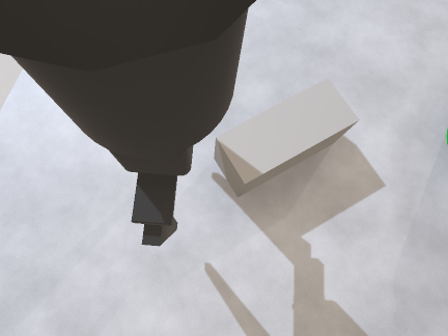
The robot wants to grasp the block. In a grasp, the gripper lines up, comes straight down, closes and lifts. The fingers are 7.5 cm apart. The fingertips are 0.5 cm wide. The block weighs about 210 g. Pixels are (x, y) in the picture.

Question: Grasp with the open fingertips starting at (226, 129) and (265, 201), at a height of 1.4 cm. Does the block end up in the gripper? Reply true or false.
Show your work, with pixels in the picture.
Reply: Way in: clear.
The fingers overlap it by 3.5 cm from their tips.
Width at the pads: 4.3 cm
Once gripped, the pads press on it about 5° from head-on.
Weight: about 210 g
Center of mass: (280, 140), 3.5 cm horizontally from the middle of where it's gripped
The pads can hold that.
Answer: true
